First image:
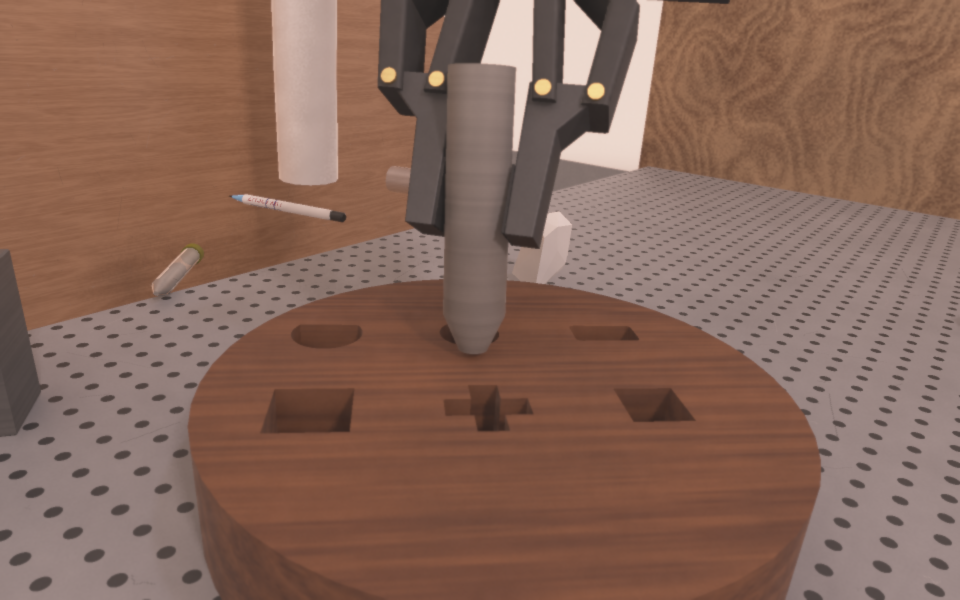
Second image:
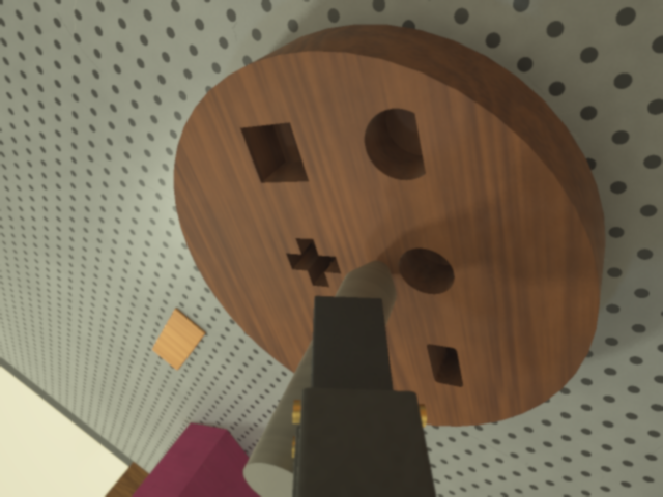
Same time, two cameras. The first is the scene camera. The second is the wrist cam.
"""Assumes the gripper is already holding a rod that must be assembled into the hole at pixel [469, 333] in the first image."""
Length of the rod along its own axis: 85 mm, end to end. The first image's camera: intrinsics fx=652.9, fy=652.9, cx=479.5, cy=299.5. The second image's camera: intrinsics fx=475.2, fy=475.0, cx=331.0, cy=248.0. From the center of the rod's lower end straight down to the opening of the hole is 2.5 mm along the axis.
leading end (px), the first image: [472, 349]
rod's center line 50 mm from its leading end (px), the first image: [478, 191]
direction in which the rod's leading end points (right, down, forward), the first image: [-0.03, 0.97, 0.26]
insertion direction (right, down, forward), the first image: [-0.06, 0.93, 0.38]
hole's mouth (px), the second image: [425, 271]
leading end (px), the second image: [378, 270]
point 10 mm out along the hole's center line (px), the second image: [416, 289]
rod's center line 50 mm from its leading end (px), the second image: [332, 373]
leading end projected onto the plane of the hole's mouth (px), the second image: [380, 266]
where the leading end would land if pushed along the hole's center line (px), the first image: [472, 356]

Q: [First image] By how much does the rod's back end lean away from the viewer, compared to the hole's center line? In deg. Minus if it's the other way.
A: +7.1

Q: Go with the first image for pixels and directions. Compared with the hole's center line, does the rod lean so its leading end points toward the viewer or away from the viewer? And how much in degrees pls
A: toward, 7.1 degrees

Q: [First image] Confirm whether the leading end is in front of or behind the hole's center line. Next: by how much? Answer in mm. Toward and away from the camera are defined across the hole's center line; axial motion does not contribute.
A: in front, 17.4 mm

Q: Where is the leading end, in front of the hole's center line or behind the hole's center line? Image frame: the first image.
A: in front

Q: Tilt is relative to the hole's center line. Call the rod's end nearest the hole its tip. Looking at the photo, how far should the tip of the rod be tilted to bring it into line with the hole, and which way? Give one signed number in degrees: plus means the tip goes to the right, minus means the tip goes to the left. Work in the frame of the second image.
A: 5.8°

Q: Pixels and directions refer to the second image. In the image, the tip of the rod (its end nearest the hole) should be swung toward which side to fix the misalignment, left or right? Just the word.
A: right
